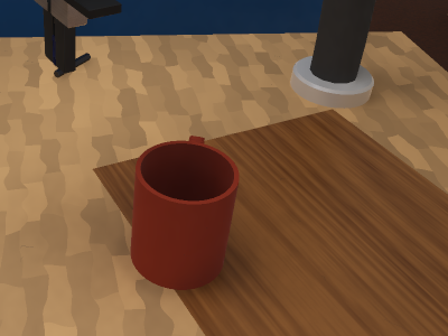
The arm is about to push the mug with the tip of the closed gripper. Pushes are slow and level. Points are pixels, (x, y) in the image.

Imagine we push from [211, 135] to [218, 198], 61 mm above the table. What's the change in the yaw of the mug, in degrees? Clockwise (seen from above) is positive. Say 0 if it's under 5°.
29
